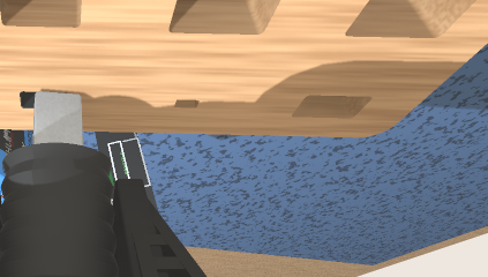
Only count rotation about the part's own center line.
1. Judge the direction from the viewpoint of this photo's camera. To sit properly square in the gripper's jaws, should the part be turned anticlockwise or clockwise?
anticlockwise
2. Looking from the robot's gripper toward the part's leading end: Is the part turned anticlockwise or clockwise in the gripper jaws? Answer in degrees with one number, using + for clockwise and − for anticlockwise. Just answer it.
6.6
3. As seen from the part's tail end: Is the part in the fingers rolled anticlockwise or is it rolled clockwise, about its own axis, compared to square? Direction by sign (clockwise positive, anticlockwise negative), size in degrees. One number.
6.6
